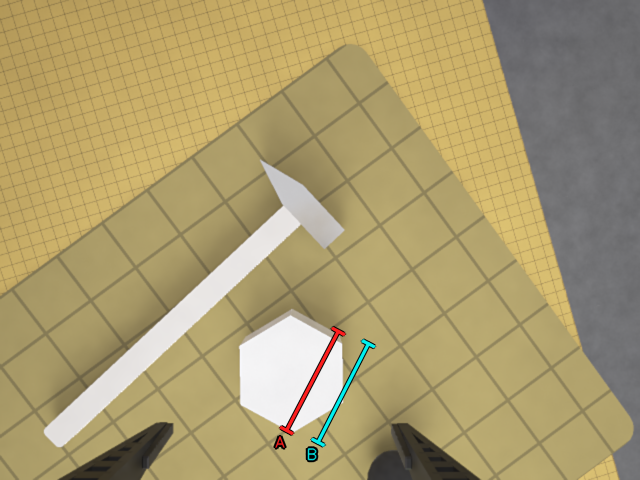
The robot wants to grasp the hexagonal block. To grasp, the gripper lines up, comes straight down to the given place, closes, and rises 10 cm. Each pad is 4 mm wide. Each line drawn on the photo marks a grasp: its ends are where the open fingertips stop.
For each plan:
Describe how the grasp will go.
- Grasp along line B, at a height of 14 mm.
It slips out as the fingers close.
